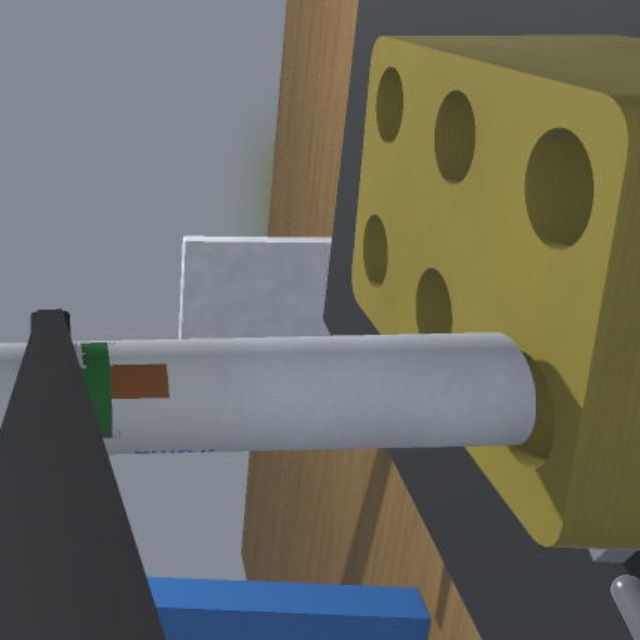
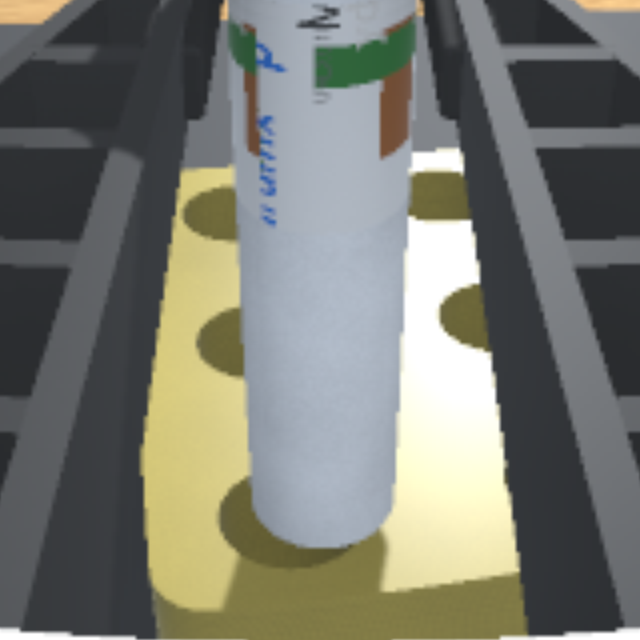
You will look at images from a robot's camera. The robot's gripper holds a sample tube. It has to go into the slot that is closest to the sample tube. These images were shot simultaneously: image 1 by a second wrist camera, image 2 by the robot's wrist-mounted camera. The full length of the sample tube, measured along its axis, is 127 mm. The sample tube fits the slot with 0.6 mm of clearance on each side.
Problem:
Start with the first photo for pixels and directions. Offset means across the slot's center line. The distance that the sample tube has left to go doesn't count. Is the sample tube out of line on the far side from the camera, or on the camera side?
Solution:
On the camera side, 3.0 mm.

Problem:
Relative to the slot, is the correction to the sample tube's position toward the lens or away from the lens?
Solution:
Away from the lens

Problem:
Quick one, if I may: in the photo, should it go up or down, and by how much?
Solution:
Down, 4.1 mm

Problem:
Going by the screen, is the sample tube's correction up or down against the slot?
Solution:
The correction is down on the screen.

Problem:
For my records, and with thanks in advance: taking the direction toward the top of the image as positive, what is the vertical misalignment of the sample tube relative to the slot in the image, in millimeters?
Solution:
+4.1 mm

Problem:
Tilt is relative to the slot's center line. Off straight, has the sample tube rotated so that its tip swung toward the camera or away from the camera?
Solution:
Away from the camera

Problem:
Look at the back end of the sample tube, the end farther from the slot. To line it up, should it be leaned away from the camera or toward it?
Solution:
Away

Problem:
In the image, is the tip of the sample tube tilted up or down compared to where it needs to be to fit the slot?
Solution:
up
